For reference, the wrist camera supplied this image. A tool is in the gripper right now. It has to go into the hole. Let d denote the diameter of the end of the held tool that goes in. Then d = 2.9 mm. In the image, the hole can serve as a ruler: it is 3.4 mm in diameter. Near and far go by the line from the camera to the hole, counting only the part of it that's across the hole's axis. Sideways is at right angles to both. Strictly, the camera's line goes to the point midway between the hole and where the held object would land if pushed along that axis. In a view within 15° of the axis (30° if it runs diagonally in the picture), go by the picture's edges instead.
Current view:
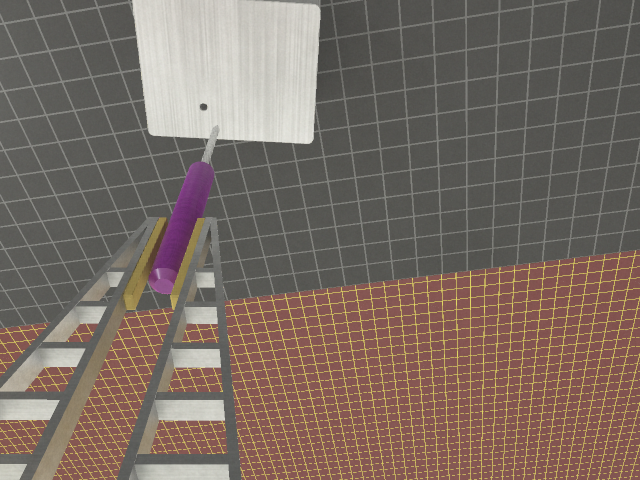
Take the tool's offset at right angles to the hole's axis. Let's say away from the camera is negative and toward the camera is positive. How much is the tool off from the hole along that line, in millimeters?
+5 mm

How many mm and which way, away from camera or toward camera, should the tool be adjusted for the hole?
5 mm away from the camera.

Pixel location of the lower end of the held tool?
[217, 125]

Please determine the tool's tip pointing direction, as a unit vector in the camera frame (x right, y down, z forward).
[-0.01, -0.58, 0.82]

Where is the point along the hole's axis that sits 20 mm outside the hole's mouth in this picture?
[195, 125]

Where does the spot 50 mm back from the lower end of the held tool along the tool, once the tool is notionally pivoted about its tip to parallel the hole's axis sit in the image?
[196, 184]

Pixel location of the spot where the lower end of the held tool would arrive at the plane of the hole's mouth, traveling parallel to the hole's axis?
[224, 105]
